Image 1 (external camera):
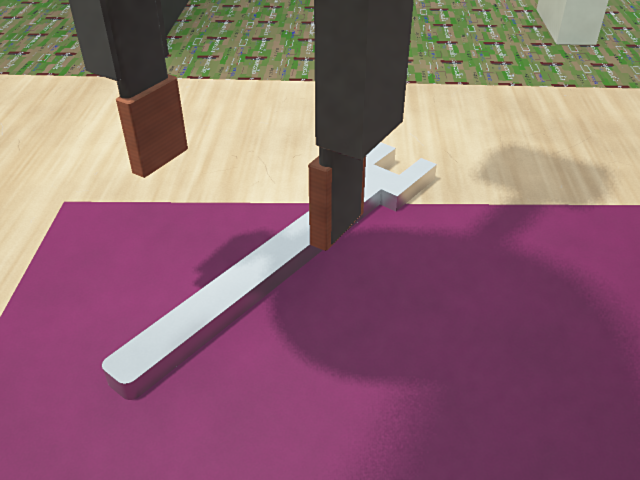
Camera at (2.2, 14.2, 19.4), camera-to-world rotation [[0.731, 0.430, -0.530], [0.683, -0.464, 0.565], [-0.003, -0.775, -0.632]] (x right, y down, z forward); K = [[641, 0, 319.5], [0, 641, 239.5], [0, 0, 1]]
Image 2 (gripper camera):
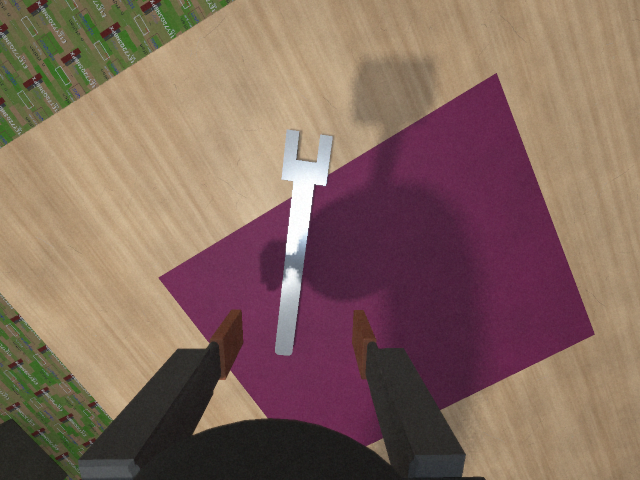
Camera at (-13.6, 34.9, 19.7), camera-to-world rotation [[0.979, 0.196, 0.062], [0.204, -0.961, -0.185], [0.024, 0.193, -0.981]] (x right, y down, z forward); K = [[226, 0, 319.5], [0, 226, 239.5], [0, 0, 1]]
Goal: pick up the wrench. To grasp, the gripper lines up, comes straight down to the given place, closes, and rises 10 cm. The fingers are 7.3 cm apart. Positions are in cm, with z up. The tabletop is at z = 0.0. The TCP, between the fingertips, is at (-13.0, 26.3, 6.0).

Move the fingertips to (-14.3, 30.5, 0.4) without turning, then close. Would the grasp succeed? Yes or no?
Yes

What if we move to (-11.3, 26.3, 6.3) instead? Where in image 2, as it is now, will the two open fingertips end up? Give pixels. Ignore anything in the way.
(267, 333) and (377, 333)

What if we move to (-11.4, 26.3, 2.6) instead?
(275, 305) and (363, 305)

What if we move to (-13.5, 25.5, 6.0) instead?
(233, 335) and (342, 335)

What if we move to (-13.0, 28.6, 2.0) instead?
(262, 273) and (350, 274)

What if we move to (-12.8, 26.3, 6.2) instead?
(244, 328) and (354, 328)

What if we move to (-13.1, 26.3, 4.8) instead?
(246, 316) and (347, 316)
